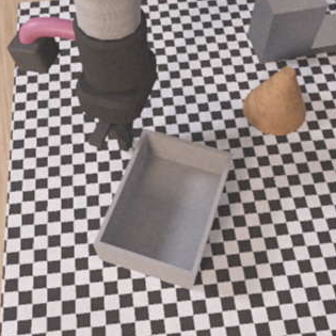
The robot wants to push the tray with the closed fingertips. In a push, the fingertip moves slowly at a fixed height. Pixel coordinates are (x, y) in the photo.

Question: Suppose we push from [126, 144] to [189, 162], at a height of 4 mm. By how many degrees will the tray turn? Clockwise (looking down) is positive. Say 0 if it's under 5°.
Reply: 32
